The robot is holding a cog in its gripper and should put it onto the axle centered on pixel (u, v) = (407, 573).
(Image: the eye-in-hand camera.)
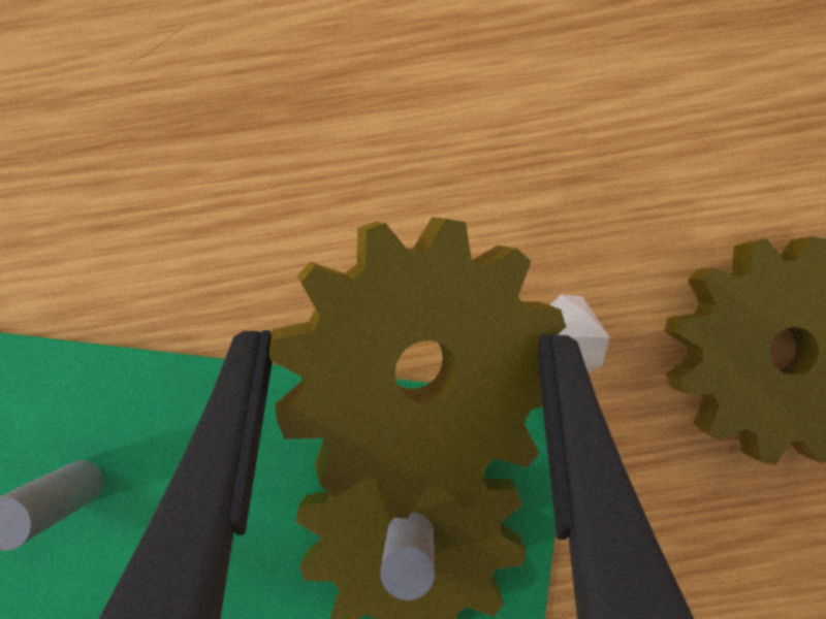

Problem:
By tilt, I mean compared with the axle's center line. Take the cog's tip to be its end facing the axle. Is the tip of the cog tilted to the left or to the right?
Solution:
The tip is tilted to the left.
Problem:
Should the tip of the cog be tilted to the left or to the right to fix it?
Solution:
The tip should be tilted to the right.
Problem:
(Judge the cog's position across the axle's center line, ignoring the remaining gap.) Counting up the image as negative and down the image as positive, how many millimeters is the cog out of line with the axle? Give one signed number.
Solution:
-40.7 mm
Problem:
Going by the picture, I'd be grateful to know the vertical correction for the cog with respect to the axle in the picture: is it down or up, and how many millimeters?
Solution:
Down, 40.7 mm
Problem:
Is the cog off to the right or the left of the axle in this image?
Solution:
The right
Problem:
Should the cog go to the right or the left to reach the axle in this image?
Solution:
The left
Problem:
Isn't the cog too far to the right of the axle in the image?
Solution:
Yes
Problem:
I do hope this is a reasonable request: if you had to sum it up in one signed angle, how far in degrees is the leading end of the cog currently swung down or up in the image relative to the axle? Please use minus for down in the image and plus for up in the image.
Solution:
+6.9°
